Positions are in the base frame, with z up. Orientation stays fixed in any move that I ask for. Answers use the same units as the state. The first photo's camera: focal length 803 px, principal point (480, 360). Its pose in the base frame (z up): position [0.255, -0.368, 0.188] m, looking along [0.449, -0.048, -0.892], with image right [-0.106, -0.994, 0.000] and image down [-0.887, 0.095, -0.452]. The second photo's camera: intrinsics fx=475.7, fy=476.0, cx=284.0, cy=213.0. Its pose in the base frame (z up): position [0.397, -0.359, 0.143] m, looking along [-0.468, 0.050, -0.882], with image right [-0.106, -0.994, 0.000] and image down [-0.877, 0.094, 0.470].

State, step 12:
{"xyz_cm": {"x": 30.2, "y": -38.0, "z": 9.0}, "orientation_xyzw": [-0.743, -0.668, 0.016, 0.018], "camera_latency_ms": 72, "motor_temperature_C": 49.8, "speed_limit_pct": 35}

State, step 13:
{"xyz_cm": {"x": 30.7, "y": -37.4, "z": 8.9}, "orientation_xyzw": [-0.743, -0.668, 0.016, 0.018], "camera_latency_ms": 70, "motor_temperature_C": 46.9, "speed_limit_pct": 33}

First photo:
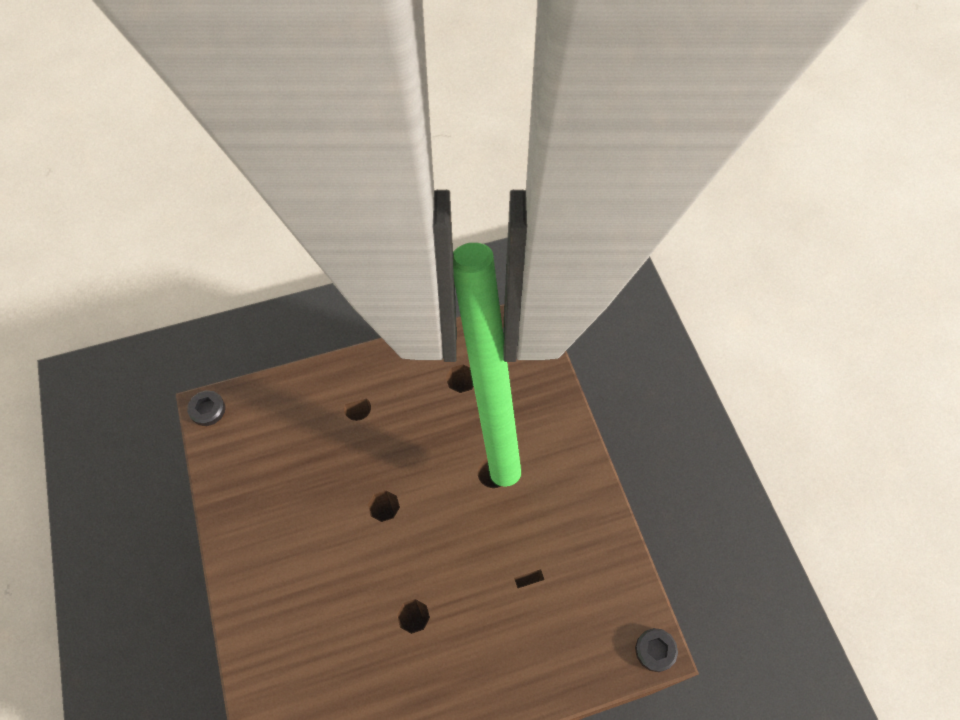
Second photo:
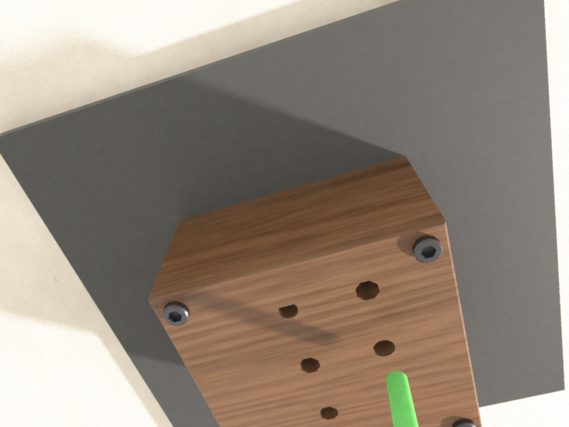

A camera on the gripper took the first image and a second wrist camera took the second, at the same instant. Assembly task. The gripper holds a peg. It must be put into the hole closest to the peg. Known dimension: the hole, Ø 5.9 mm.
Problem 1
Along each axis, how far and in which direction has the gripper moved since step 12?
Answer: {"x": 0.5, "y": 0.6, "z": -0.1}
